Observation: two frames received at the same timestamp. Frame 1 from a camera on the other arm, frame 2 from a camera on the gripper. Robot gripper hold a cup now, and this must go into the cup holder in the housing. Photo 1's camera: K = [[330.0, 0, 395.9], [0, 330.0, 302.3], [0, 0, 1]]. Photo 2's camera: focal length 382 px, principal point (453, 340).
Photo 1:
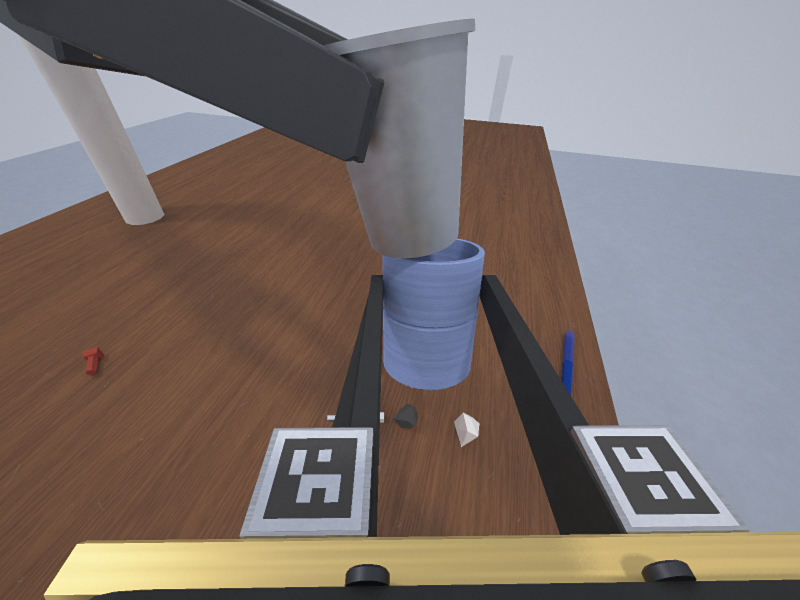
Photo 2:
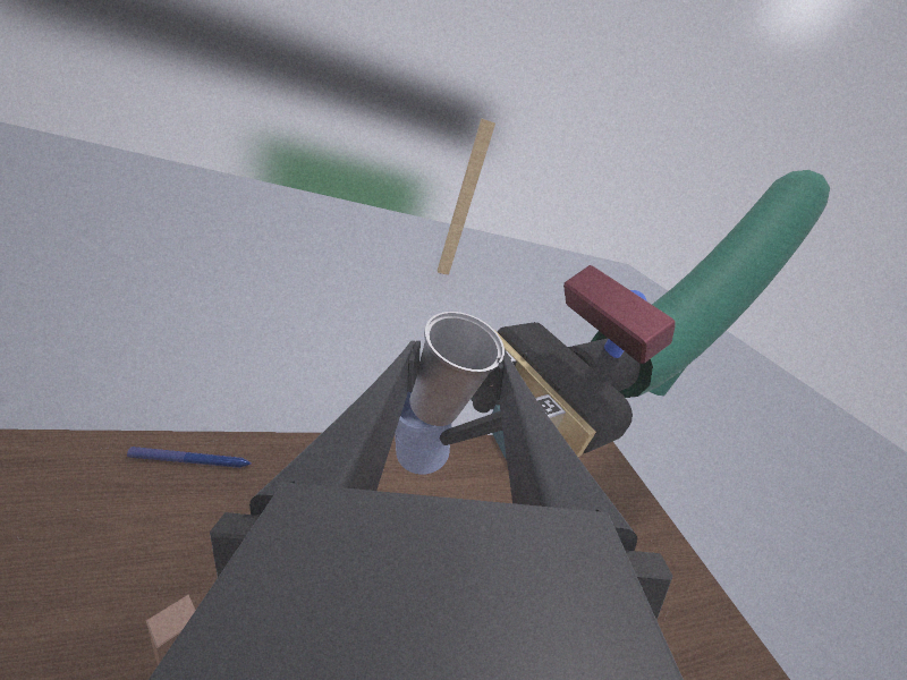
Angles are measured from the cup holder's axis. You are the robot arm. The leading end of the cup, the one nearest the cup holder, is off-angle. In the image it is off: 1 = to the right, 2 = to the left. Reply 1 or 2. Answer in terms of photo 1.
1
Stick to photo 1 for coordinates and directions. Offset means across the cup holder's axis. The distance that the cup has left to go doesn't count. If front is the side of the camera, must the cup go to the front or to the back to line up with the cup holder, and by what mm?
To the back, 4 mm.
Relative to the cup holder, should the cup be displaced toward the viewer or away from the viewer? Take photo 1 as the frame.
Away from the viewer
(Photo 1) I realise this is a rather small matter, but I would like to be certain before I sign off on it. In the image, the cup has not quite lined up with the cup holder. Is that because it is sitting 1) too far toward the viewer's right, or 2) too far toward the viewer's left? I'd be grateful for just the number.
2
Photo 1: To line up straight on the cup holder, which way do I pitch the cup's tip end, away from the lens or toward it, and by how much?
Toward the lens, 13°
